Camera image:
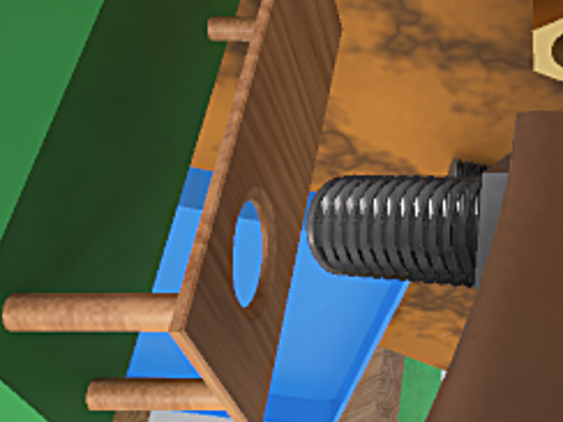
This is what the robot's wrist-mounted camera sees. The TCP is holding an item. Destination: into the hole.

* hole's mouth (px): (256, 253)
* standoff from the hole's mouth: 12 mm
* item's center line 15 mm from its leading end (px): (414, 228)
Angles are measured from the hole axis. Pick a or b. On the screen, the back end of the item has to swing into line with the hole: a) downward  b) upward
b
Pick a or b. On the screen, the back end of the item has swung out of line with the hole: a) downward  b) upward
a
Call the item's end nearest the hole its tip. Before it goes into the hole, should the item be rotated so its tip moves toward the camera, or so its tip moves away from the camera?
It should be rotated so its tip moves toward the camera.
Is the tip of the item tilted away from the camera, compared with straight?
Yes
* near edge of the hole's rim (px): (237, 254)
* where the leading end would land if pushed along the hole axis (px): (262, 224)
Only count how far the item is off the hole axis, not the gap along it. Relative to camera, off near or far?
Far
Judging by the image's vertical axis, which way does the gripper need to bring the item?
Down
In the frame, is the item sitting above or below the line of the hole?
Above
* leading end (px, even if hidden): (341, 224)
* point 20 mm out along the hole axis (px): (385, 254)
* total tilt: 32 degrees
